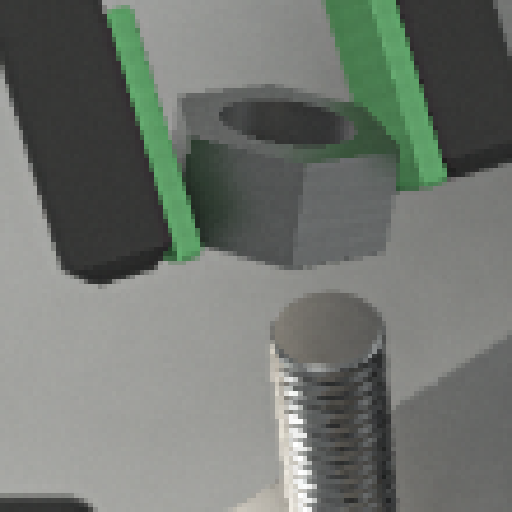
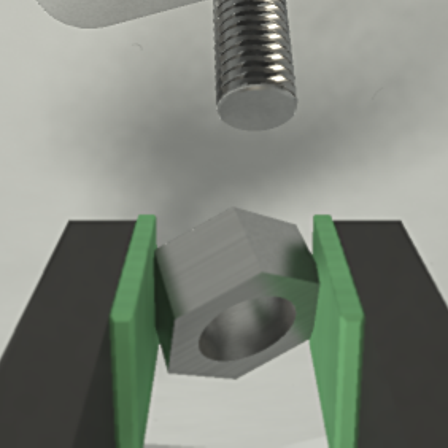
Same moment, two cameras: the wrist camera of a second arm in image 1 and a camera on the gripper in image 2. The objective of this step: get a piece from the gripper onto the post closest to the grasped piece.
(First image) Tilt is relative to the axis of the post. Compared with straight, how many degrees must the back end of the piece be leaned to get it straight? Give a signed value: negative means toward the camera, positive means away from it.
-19°
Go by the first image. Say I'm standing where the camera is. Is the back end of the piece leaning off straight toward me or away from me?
Away
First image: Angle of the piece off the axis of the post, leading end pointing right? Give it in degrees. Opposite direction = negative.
-12
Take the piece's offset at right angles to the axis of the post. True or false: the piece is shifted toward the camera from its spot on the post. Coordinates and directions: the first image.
True
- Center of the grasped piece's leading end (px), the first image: (274, 225)
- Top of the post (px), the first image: (326, 328)
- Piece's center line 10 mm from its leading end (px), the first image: (287, 124)
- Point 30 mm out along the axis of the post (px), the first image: (305, 91)
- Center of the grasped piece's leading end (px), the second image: (221, 262)
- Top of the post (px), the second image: (257, 111)
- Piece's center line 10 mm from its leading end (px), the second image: (247, 328)
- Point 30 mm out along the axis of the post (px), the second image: (272, 325)
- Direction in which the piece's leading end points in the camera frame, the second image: [-0.32, -0.58, 0.75]
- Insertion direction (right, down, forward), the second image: [-0.03, -0.80, 0.60]
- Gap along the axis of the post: 20 mm
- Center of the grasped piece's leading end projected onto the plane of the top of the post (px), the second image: (217, 133)
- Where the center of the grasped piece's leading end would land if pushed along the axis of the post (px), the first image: (290, 380)
